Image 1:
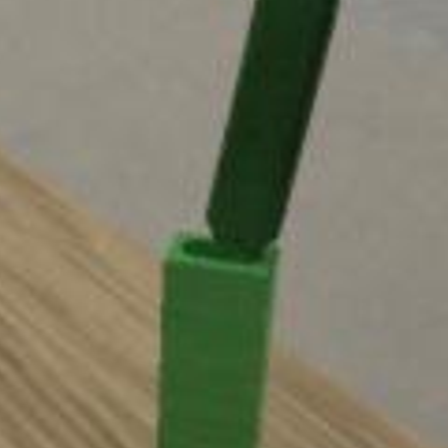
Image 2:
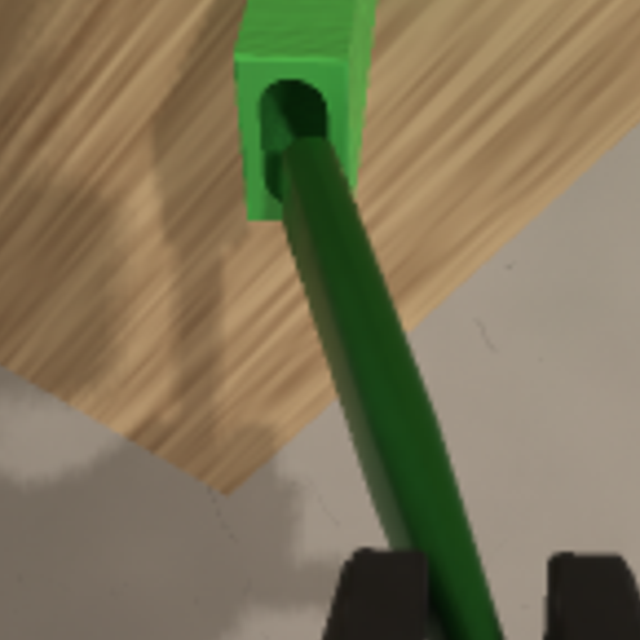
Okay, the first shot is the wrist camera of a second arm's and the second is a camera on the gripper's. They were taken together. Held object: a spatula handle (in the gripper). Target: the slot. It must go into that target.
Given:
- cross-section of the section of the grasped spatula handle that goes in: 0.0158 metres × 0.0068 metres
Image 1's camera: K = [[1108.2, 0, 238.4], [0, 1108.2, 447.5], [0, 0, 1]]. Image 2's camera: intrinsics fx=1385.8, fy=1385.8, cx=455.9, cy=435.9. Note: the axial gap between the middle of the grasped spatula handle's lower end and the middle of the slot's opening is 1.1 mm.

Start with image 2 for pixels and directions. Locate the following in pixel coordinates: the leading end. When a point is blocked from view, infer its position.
x=302, y=170

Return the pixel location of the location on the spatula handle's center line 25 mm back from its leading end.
x=352, y=313

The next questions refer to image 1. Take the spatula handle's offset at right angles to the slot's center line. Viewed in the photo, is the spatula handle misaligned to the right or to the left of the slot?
Right

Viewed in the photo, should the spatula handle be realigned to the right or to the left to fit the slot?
Left

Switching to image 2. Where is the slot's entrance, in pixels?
x=295, y=145

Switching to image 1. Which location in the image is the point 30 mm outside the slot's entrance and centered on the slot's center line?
x=232, y=108

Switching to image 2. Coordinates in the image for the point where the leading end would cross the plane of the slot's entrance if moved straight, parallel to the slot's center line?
x=303, y=165

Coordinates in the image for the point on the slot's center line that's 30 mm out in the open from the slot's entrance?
x=268, y=296

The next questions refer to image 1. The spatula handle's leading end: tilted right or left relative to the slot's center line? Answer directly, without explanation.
left

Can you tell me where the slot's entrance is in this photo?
x=222, y=251

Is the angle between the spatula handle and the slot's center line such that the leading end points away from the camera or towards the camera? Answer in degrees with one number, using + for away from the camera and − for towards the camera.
-15.9

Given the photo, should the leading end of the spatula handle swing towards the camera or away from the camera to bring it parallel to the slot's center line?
away

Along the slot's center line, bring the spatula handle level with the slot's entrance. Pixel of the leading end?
x=237, y=251

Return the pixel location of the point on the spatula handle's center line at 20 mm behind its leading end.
x=261, y=148

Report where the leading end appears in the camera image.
x=237, y=246
